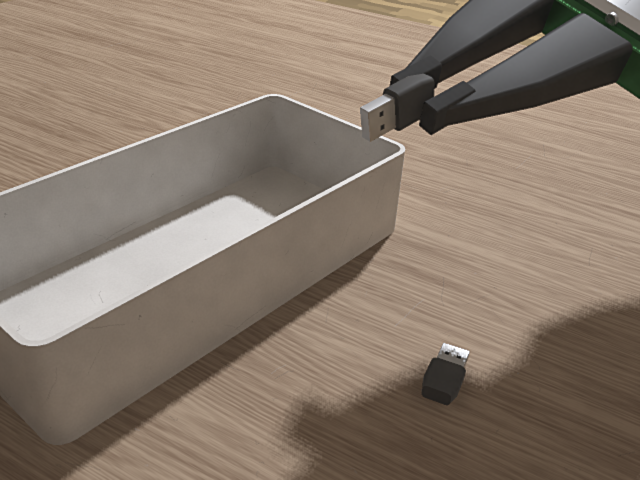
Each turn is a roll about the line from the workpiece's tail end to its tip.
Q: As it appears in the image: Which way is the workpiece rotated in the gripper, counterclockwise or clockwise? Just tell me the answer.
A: counterclockwise
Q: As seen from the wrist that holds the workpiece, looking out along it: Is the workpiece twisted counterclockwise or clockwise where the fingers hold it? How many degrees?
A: clockwise, 15°
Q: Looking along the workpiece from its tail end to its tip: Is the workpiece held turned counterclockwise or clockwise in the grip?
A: clockwise
